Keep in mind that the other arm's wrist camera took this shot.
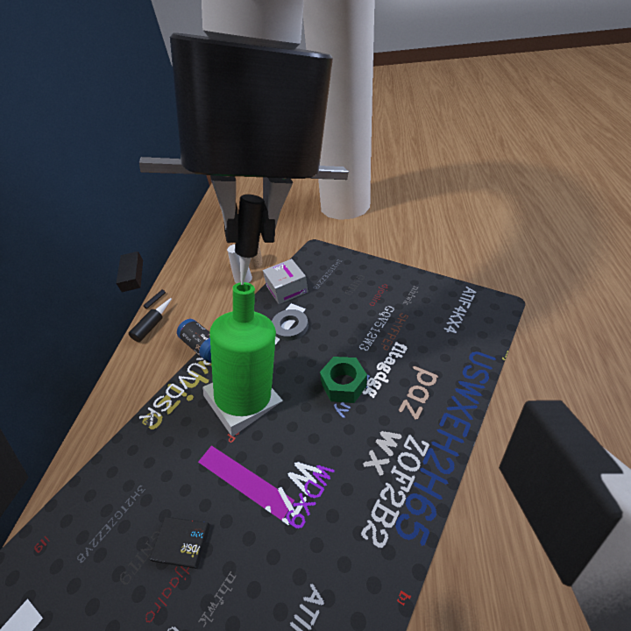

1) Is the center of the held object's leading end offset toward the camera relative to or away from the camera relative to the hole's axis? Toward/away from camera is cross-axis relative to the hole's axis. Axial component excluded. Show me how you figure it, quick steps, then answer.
Tip at (242, 284), hole at (243, 287)
Gap along the axis ≈ 1.6 mm
Pushed straight in, it lands at (242, 286)
Its miss has a component of 1.8 px away from the camera
Scale that way ≈ 0.69 px/mm
Offset = 1.8 / 0.69 = 2.6 mm
Answer: away

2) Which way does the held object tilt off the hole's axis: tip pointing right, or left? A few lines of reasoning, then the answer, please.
Tip at (242, 284)
50 mm back along its center line: (249, 223)
If it were straight, that would be at (242, 223)
The difference has a component of 7.0 px right
At about 1.45 px/mm, that's 7.0 / 1.45 = 4.8 mm
Its tail end leans asin(4.8 / 50) = 6° that way, so its tip points left
Answer: left
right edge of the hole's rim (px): (250, 287)
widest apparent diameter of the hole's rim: 14 px
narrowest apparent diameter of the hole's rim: 8 px
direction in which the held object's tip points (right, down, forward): [-0.21, 0.79, 0.58]
